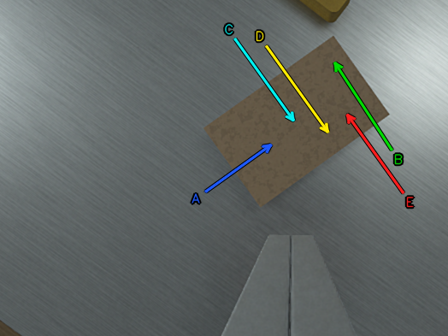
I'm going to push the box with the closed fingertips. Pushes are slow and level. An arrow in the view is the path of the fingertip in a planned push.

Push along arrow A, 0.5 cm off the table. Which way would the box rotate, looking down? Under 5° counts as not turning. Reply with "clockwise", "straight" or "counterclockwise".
straight
